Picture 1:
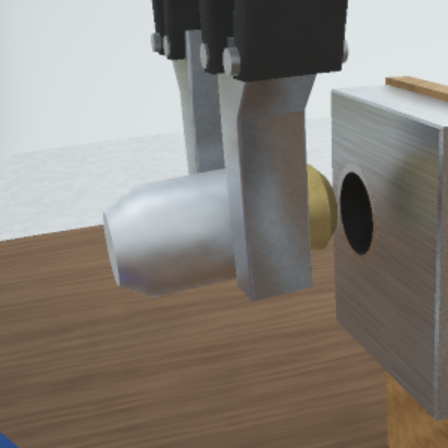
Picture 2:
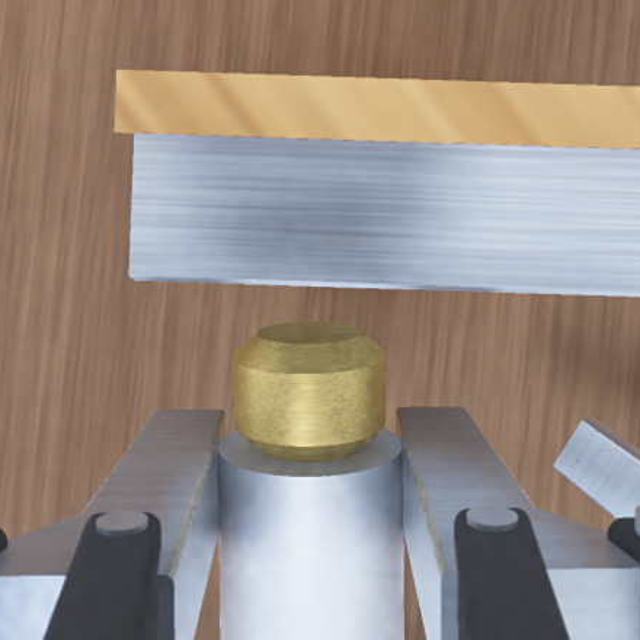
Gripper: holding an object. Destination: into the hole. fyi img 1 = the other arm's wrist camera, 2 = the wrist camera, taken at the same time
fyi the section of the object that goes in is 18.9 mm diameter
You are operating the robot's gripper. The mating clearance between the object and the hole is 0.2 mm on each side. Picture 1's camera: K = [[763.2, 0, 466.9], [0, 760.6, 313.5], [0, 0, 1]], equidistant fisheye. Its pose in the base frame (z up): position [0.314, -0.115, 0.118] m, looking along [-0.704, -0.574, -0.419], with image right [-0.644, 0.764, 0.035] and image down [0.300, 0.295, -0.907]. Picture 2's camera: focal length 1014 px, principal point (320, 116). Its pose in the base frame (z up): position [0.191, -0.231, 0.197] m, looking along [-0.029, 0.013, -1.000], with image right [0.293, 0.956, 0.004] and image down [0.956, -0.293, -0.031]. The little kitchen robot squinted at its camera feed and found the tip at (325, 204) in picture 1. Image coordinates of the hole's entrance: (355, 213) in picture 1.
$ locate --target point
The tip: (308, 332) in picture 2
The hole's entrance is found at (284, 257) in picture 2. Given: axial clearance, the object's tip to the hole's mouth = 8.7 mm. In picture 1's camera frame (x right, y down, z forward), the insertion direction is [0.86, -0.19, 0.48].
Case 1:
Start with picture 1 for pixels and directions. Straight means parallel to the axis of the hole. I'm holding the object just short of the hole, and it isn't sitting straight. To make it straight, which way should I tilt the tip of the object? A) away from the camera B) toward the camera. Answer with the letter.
B

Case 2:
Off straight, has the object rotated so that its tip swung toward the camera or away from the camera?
Away from the camera

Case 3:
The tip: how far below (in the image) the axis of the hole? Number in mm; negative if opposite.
-3.0

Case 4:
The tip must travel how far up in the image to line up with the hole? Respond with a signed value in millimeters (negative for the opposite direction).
-3.0

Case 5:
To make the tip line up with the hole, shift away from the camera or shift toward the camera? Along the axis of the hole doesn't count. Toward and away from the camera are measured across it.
away

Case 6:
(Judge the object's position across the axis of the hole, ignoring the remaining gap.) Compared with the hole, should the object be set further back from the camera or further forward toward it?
Further back

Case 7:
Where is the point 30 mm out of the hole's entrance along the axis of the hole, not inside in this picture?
(227, 233)

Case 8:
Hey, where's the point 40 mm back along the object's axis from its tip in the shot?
(145, 241)

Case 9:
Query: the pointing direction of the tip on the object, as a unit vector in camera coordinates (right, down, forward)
[0.83, -0.23, 0.50]

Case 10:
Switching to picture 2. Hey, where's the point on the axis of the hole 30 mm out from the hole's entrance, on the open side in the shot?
(276, 492)

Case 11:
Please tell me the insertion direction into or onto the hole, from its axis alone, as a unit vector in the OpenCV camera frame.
[0.03, -1.00, 0.03]

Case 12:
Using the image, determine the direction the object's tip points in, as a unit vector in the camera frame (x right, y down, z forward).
[-0.01, -1.00, 0.00]

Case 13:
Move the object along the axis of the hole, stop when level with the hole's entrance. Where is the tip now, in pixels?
(311, 262)

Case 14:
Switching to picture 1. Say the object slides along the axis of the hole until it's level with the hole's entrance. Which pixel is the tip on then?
(361, 199)

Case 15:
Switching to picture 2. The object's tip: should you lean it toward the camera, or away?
away

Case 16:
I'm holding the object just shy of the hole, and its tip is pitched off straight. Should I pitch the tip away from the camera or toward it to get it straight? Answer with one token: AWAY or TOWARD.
AWAY
